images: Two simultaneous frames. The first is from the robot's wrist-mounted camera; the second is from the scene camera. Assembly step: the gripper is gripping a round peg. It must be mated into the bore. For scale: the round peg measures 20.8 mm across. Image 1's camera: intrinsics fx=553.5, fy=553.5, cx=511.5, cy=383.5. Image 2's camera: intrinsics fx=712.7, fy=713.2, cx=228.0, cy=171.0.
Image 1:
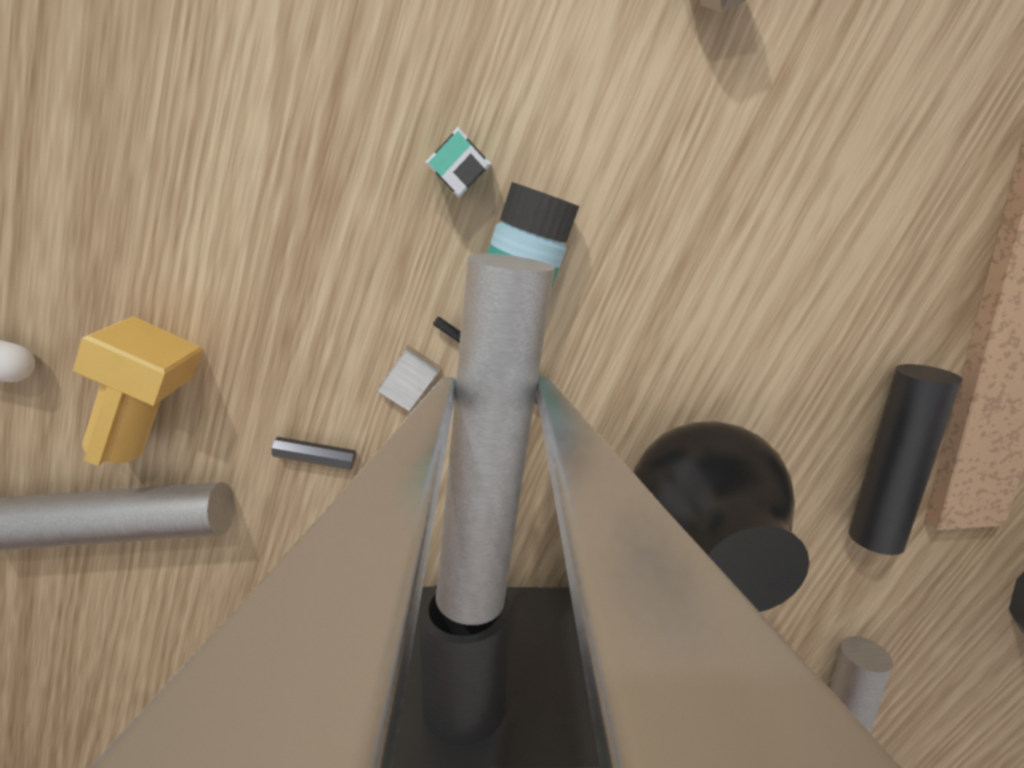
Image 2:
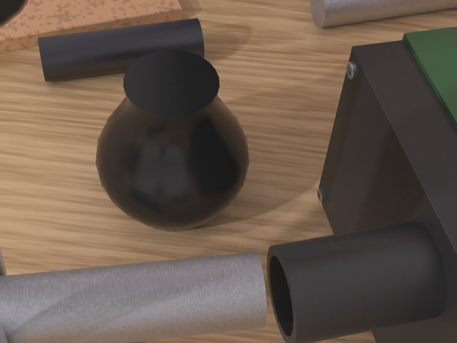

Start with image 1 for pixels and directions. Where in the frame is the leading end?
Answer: (470, 598)

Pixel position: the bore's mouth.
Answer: (464, 607)

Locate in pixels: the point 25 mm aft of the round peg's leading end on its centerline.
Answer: (478, 530)

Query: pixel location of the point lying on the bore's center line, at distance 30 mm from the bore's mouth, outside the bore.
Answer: (464, 527)

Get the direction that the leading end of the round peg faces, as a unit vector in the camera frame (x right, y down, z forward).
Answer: [-0.12, 0.92, 0.36]

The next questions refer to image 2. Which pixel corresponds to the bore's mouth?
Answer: (280, 295)

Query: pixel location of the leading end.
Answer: (259, 289)

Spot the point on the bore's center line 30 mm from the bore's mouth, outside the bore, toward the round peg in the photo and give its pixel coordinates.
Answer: (174, 315)

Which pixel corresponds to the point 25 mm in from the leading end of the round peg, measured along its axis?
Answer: (168, 298)

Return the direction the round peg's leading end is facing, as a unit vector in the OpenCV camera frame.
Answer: [0.99, -0.08, 0.12]

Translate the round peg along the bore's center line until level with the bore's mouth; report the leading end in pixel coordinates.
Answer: (279, 285)

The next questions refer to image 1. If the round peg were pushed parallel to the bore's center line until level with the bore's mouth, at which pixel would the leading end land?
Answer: (470, 613)

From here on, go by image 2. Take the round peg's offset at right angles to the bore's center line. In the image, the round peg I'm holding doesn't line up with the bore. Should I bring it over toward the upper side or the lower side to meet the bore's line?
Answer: lower

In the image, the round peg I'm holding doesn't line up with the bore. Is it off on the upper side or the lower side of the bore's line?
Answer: upper

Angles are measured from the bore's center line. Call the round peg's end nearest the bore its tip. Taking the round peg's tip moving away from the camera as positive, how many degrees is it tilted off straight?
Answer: -2°

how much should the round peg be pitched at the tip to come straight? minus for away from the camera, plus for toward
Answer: -2°
